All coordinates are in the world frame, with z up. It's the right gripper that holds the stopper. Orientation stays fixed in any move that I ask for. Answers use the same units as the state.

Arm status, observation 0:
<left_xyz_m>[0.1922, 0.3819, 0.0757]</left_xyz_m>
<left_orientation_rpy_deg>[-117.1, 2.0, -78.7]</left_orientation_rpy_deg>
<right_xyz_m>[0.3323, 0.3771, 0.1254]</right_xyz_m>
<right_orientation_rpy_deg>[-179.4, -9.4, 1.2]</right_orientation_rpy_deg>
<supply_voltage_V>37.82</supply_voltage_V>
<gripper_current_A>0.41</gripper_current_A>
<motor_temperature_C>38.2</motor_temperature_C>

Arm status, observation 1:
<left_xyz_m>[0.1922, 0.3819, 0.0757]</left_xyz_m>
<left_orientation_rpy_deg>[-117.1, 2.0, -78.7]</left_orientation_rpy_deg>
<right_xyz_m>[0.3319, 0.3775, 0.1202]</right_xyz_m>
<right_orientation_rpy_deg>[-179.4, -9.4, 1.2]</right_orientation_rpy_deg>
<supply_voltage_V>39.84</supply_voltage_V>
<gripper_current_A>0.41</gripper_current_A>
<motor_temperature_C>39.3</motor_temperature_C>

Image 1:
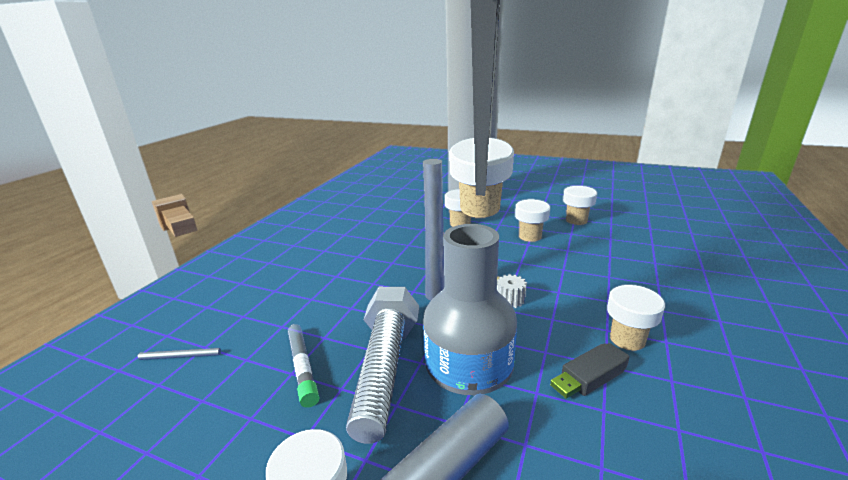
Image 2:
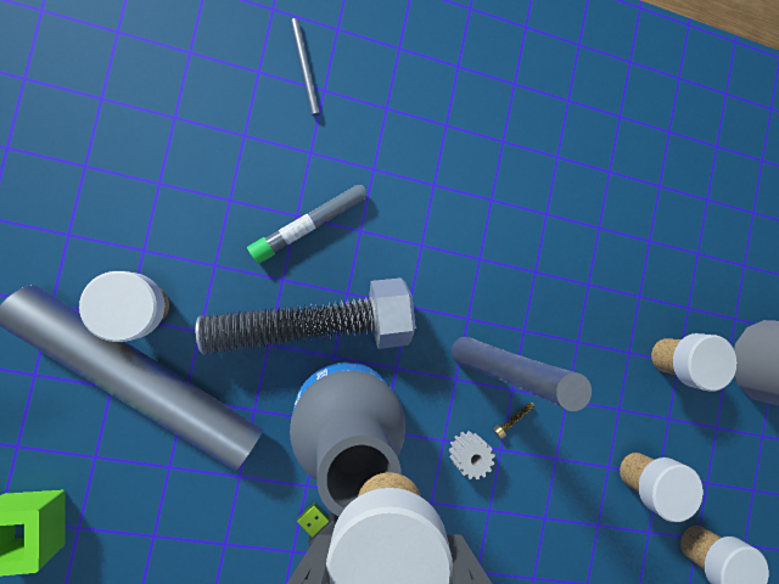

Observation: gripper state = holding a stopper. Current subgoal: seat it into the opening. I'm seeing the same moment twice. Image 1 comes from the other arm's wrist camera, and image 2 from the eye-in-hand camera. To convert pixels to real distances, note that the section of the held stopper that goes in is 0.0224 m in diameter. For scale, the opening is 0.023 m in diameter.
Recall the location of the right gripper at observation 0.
[0.3323, 0.3771, 0.1254]

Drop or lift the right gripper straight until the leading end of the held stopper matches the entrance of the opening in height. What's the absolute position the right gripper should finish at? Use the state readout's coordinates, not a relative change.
[0.3319, 0.3775, 0.1069]

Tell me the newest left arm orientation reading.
[-117.1, 2.0, -78.7]
